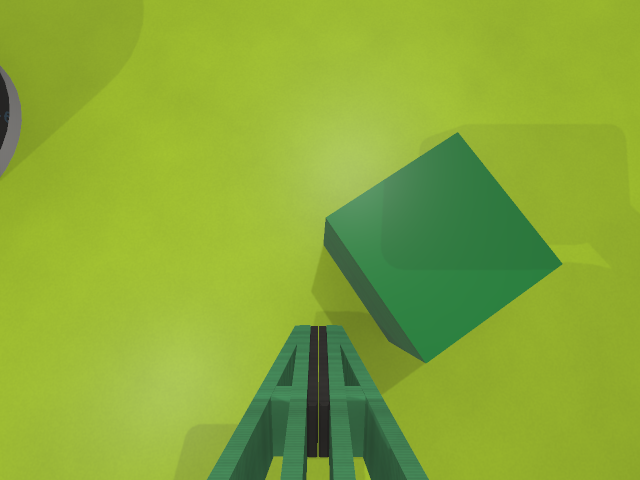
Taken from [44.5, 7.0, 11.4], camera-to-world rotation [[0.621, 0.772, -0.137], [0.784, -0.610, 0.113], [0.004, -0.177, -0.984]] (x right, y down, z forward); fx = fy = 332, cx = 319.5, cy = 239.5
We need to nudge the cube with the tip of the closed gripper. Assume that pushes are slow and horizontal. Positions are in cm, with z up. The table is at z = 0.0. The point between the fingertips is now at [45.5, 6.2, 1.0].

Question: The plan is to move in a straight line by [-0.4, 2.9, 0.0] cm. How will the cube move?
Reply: It slides along with almost no turn.
